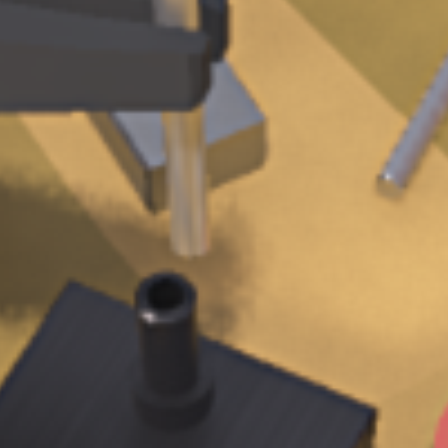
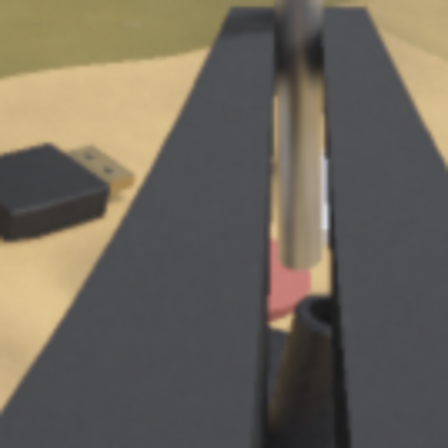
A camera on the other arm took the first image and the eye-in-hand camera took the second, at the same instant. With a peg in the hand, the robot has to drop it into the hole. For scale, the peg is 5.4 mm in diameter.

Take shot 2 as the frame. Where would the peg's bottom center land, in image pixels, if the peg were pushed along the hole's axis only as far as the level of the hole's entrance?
(291, 293)
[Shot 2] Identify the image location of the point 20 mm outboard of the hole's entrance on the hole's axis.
(369, 164)
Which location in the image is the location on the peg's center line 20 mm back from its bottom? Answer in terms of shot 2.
(298, 113)
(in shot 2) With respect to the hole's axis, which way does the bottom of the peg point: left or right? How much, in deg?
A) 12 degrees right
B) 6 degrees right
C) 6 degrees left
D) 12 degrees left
A
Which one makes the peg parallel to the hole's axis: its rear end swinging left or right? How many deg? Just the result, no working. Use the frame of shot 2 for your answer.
12 degrees right
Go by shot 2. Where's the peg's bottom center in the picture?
(299, 259)
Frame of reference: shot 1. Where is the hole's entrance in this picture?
(165, 295)
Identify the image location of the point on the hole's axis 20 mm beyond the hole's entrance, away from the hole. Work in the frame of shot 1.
(158, 188)
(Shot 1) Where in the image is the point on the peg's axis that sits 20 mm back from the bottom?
(182, 108)
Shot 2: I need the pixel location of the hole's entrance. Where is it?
(331, 312)
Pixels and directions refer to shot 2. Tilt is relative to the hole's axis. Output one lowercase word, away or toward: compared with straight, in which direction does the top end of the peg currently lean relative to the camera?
toward
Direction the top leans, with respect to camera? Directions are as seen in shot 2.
Toward the camera.
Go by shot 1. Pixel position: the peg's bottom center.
(191, 246)
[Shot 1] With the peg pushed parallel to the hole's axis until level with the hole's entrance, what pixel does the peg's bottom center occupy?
(192, 270)
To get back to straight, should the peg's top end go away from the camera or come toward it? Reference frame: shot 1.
Toward
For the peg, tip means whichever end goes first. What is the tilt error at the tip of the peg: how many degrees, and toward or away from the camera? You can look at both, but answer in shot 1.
14° toward the camera
